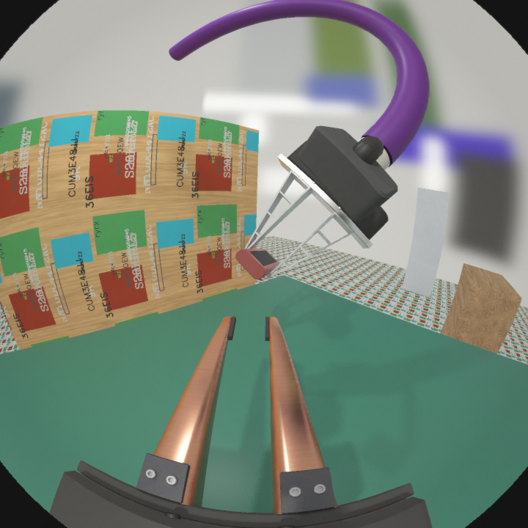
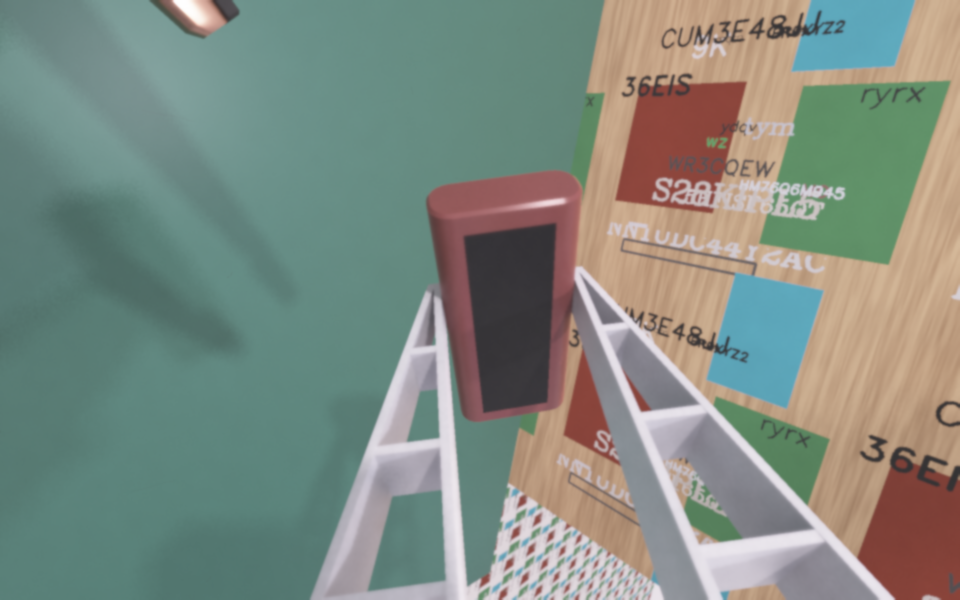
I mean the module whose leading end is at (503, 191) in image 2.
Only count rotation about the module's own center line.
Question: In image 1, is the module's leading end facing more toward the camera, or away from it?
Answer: Toward

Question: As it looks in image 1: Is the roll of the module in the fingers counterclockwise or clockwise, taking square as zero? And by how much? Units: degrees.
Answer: Counterclockwise, 2.3°

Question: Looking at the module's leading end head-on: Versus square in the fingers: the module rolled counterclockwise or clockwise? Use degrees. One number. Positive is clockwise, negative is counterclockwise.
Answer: -2.3

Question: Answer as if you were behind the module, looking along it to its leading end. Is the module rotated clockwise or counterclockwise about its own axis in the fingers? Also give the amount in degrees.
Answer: Clockwise, 2.3°
